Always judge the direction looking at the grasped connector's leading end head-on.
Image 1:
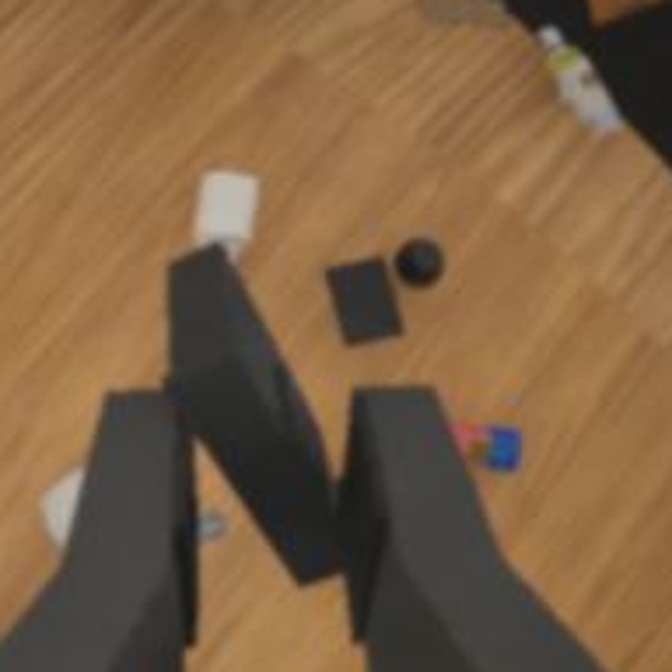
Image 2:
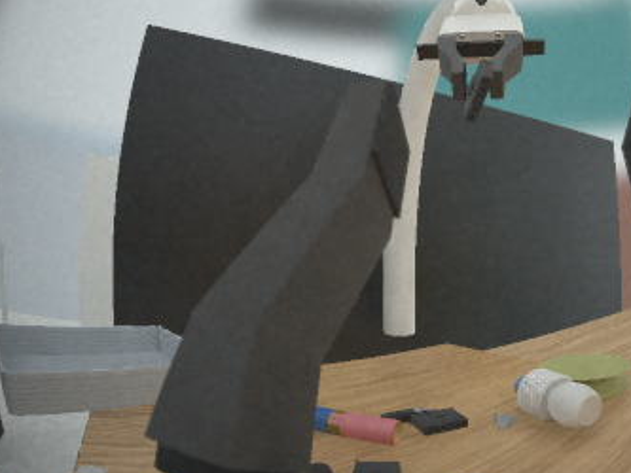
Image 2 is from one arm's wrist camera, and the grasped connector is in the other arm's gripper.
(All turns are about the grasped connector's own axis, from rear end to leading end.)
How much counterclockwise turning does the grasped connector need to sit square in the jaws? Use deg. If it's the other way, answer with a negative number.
24

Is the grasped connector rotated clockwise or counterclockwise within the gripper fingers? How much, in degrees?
24 deg clockwise

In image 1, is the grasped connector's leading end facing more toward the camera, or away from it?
away
